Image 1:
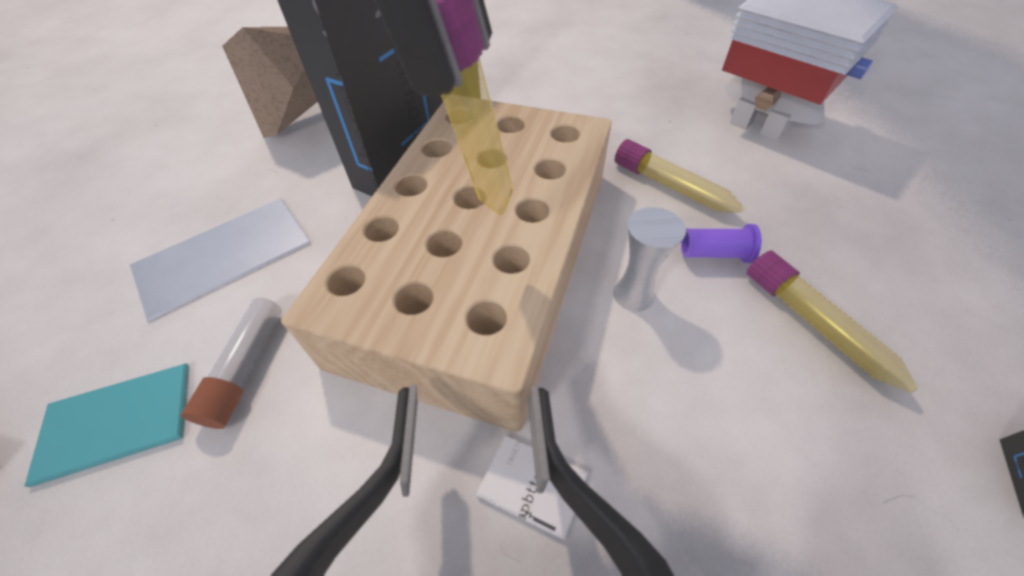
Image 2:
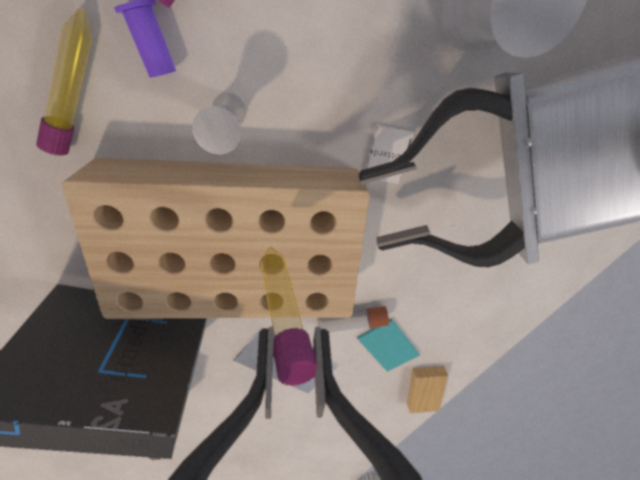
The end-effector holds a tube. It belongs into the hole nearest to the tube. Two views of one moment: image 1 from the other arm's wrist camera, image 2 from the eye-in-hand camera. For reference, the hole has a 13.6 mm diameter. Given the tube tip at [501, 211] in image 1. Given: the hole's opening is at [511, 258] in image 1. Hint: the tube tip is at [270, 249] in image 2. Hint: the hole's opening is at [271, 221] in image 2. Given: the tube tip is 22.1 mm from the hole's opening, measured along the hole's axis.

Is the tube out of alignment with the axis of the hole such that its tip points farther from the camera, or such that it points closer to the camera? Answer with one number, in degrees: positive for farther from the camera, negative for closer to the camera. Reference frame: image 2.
-5
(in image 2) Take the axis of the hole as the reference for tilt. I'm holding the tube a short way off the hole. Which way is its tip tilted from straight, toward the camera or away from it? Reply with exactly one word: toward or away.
toward
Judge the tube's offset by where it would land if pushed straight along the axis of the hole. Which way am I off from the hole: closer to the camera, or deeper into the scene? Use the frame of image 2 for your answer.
Deeper into the scene.
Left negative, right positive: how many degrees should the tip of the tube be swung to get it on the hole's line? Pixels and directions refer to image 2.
10°
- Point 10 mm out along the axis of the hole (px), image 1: [511, 239]
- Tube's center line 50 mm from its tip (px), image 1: [459, 73]
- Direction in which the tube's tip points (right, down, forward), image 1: [0.18, 0.48, 0.86]
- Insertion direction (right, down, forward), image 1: [0.03, 0.59, 0.81]
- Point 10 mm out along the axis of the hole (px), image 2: [271, 231]
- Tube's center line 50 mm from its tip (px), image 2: [288, 330]
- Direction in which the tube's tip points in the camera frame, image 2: [-0.24, -0.61, 0.76]
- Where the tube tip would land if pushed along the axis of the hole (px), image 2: [271, 227]
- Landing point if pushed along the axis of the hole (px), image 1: [503, 256]
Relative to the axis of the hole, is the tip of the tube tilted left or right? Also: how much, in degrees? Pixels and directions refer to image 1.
Right, 9°
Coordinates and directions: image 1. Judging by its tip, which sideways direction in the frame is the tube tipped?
Right
